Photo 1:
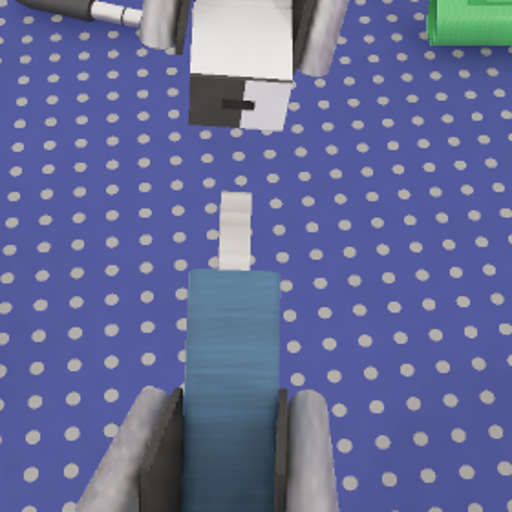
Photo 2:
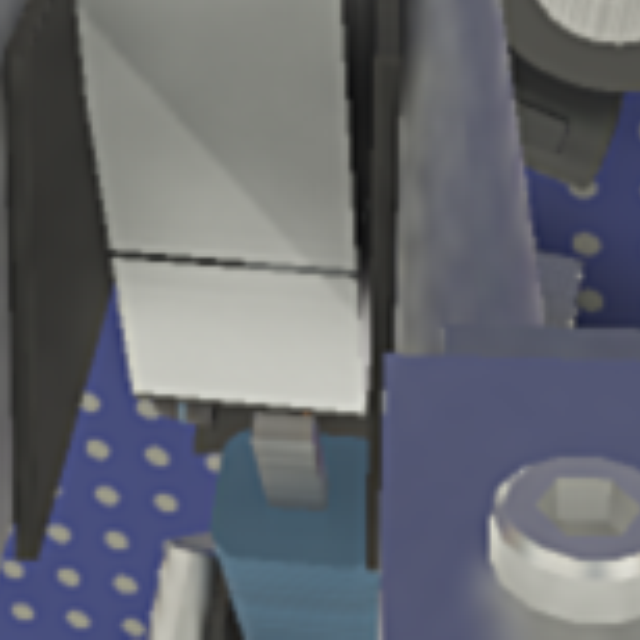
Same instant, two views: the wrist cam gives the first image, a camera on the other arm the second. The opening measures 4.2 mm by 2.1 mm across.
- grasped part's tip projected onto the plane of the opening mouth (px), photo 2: (271, 299)
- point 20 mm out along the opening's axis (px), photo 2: (284, 533)
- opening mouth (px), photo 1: (238, 105)
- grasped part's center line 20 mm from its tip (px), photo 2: (312, 552)
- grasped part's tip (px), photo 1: (235, 193)
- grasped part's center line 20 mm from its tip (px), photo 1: (231, 354)
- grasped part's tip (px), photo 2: (283, 426)
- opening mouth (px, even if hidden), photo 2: (264, 327)
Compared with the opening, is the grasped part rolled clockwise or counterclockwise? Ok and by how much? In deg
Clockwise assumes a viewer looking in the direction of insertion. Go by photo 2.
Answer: clockwise, 1°
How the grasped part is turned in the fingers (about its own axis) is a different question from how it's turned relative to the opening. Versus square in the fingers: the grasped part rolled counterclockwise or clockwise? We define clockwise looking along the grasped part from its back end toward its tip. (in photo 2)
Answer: clockwise
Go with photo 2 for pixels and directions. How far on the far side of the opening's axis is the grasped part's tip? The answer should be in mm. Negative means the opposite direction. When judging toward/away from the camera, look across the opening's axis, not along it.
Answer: 2
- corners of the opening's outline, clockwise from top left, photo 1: (222, 99), (255, 101), (254, 110), (221, 108)
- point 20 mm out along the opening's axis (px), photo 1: (235, 246)
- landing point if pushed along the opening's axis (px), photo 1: (237, 113)
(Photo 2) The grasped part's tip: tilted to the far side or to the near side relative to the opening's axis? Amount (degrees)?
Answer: near side, 11°
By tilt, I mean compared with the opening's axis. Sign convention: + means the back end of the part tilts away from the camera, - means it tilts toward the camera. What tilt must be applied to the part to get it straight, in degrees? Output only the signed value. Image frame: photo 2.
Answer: -11
